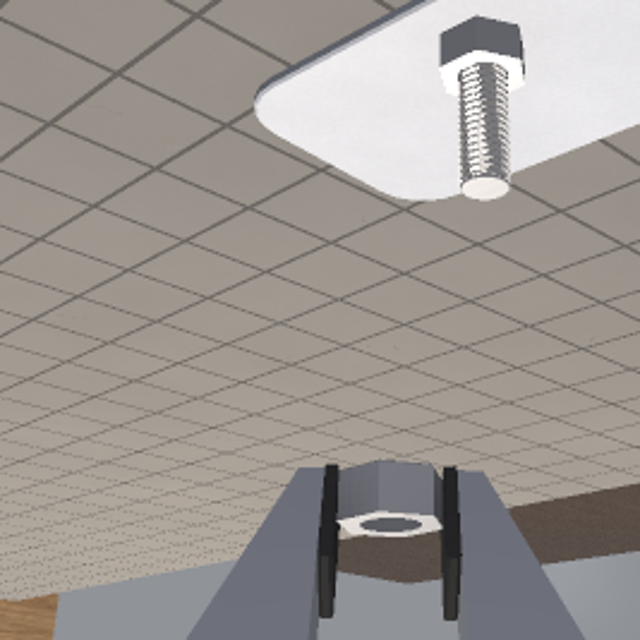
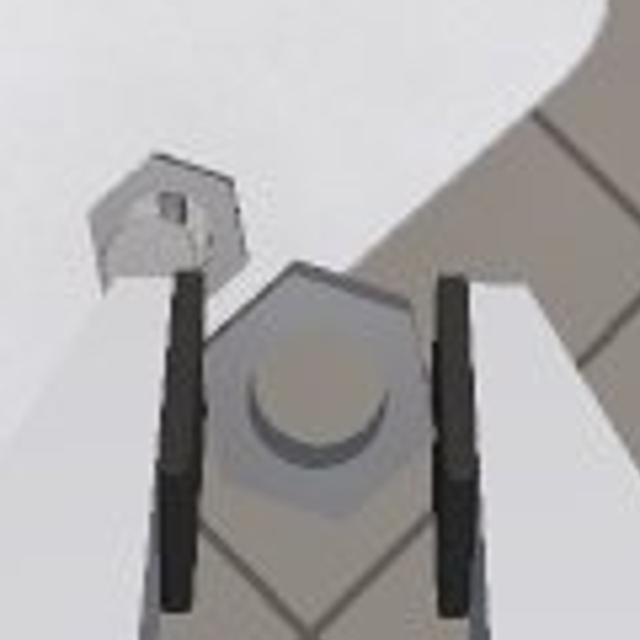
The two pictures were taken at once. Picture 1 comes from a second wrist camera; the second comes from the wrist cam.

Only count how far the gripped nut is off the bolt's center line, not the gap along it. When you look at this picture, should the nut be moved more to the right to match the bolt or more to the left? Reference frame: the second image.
left
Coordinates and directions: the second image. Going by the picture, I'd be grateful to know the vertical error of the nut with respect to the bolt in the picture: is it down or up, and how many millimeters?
Down, 2 mm
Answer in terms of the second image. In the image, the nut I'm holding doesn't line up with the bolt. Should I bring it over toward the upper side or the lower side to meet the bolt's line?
upper
